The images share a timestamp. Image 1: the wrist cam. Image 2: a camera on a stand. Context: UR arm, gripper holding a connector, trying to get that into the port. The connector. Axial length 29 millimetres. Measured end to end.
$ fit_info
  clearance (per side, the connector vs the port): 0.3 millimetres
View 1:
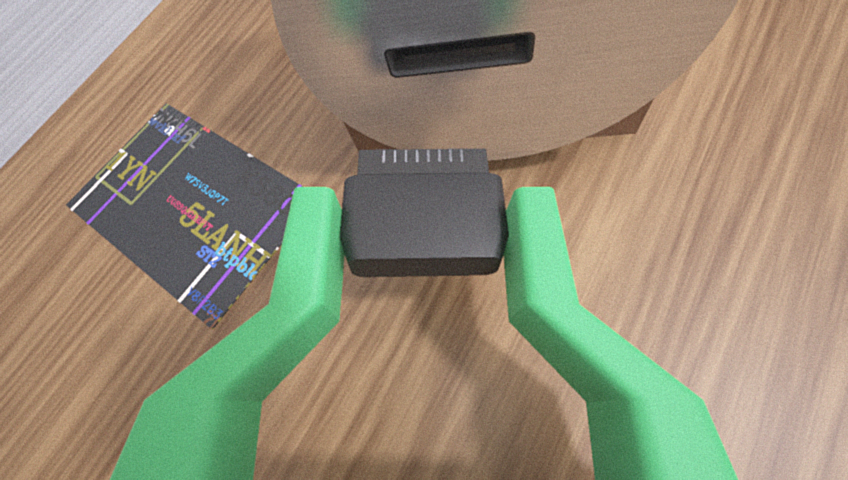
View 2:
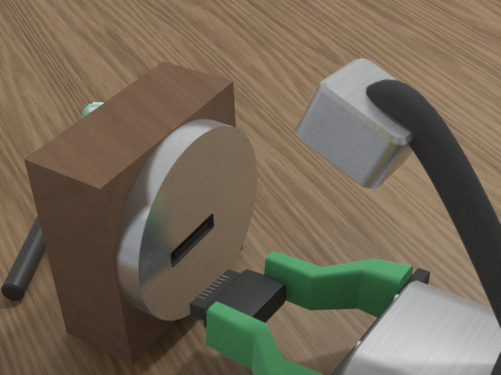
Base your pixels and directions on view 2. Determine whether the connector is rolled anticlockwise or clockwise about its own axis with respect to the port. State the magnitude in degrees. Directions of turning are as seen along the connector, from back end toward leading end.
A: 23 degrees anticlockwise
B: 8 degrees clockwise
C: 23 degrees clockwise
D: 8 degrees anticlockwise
B

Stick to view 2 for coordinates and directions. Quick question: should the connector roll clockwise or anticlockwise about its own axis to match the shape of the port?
Anticlockwise

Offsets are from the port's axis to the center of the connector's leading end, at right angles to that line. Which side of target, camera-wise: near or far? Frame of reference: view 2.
Far.

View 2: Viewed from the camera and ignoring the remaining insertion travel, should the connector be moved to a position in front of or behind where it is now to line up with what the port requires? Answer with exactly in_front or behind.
in_front

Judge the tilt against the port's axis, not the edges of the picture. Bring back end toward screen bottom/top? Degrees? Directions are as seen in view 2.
Toward screen bottom, 5°

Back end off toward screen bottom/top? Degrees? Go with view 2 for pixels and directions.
Toward screen top, 5°

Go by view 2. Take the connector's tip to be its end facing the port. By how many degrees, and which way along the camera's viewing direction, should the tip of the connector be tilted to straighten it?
3° toward the camera

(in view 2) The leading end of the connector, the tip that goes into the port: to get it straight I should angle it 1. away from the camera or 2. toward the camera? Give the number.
2
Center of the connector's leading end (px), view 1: (422, 157)
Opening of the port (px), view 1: (458, 56)
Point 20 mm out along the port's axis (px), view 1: (461, 132)
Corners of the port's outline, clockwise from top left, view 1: (385, 51), (533, 33), (530, 61), (393, 76)
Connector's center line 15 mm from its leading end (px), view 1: (423, 210)
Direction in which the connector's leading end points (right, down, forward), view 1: [-0.02, -0.89, 0.46]
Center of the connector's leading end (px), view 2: (209, 291)
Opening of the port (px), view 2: (193, 239)
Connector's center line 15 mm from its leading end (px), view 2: (239, 301)
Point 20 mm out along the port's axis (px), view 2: (231, 255)
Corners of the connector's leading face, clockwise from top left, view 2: (188, 303), (228, 268), (228, 281), (190, 316)
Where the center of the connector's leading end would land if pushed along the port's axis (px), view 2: (182, 280)
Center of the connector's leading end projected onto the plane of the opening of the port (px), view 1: (422, 108)

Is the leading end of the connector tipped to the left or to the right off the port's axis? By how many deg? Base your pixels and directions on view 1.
1 degree left
